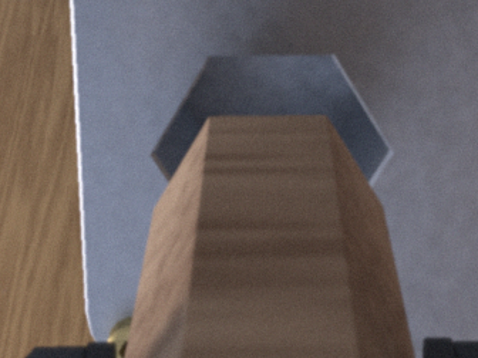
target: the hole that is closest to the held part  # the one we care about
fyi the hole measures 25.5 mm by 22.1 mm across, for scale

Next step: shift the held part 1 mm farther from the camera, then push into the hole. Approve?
Yes. It's already straight, so go ahead.
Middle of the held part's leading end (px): (268, 207)
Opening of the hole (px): (272, 153)
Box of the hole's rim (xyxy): [161, 57, 382, 245]
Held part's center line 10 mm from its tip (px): (269, 275)
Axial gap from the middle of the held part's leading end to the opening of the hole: 12 mm
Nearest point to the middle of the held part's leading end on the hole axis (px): (273, 217)
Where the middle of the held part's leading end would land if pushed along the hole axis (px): (268, 144)
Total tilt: 0 degrees
